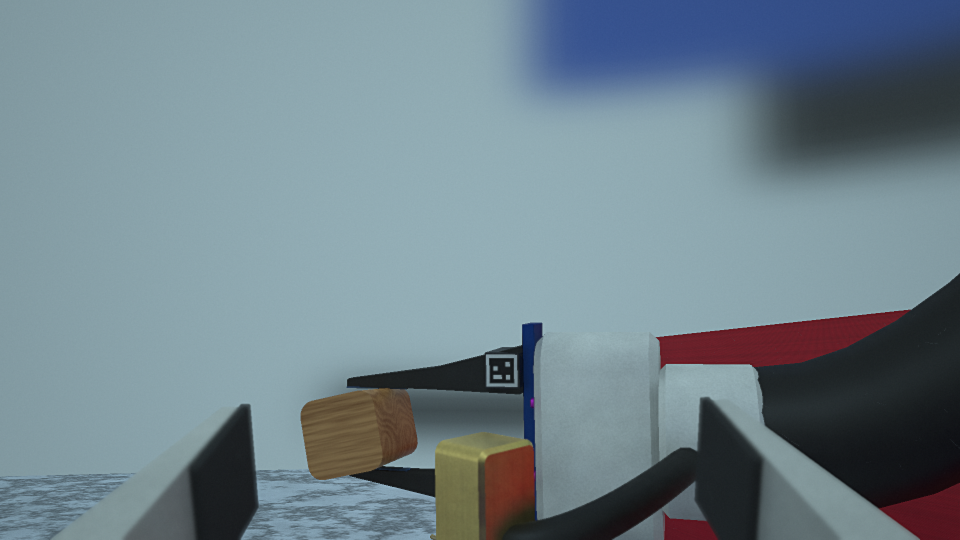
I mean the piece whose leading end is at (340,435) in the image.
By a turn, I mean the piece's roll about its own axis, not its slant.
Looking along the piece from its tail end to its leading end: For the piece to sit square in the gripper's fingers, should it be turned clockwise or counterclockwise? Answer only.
Counterclockwise

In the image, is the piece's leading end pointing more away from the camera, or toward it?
Toward

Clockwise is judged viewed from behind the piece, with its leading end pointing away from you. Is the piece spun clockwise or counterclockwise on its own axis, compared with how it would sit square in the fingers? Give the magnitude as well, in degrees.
Clockwise, 12.2°
